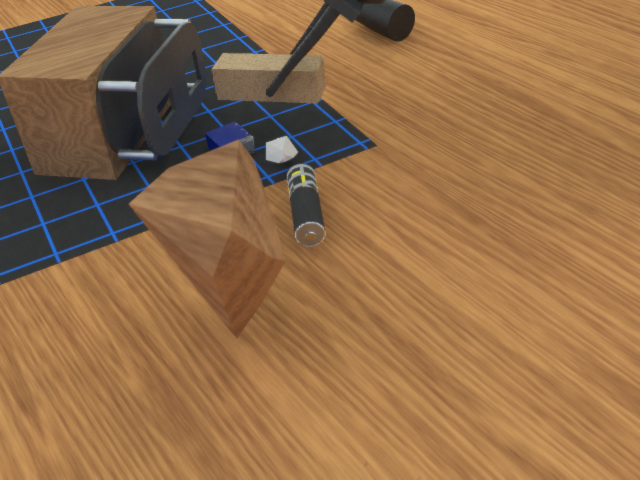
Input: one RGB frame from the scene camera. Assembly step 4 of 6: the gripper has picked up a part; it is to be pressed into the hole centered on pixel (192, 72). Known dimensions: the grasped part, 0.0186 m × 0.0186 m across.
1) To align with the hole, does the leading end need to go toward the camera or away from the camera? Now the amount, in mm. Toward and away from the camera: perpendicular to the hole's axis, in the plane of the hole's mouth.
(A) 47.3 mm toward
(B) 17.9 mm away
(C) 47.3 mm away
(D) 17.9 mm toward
B
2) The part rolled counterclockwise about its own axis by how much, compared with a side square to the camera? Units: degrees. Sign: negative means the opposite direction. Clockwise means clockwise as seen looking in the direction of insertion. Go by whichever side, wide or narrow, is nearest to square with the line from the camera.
28.1
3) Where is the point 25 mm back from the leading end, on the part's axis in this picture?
[262, 77]
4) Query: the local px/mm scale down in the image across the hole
1.8
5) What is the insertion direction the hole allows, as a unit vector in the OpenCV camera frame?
[-0.97, -0.07, 0.22]
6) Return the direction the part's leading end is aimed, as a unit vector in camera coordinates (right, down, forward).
[-0.97, -0.07, 0.22]
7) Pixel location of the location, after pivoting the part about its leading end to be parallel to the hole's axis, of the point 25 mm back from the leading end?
[262, 77]
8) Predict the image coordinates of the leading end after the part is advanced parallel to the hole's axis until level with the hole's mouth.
[180, 75]
